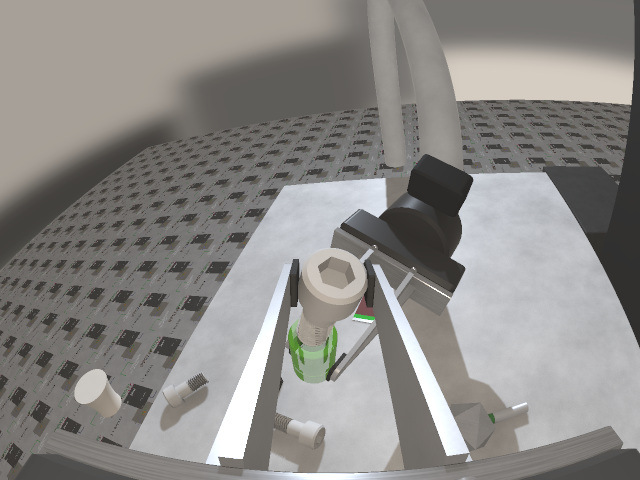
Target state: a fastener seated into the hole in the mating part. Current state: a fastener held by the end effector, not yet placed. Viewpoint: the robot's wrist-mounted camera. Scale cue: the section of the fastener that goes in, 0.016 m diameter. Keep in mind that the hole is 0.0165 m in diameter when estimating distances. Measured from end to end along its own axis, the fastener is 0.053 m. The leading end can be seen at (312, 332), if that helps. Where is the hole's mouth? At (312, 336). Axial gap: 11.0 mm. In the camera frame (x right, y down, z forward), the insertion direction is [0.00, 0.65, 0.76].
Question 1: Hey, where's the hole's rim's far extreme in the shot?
(312, 322)
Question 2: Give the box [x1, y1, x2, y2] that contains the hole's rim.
[296, 322, 328, 350]
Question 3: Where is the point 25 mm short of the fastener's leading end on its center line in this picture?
(322, 308)
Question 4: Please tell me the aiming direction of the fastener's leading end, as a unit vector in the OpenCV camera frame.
[-0.19, 0.62, 0.76]
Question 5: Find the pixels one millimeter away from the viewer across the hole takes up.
1.7
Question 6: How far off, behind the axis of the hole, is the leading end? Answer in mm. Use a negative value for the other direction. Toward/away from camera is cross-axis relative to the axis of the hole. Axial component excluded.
-3
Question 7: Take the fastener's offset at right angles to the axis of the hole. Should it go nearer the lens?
No
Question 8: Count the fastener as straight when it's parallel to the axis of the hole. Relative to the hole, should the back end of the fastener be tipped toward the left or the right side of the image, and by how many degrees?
Toward the left side, 11 degrees
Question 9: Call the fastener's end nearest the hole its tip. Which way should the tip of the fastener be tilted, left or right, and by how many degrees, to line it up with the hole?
Right, 11 degrees
